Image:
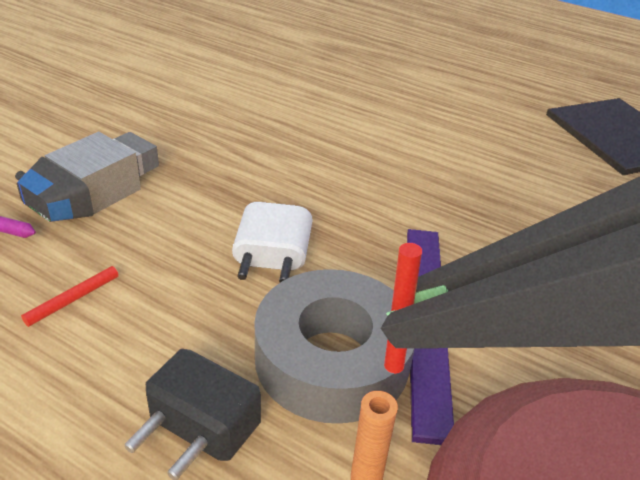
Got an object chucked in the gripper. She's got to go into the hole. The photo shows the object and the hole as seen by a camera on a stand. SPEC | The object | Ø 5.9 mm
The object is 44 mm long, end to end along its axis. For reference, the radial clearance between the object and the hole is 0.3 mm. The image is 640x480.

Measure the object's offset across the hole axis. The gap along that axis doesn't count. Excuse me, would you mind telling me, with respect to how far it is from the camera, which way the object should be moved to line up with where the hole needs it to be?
Nearer the camera

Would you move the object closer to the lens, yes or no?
Yes

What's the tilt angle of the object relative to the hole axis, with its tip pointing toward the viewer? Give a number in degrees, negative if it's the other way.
0

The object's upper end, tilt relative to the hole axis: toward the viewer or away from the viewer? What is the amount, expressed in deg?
0 deg

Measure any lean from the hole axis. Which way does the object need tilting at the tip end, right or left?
Left

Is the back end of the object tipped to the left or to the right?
left

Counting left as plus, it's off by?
-2.2 mm

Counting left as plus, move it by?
2.2 mm
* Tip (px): (394, 365)
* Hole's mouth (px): (379, 405)
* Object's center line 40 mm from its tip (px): (408, 262)
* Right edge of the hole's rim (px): (389, 407)
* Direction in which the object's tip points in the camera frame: [-0.03, 0.78, 0.62]
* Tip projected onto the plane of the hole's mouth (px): (386, 404)
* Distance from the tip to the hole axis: 2.3 mm
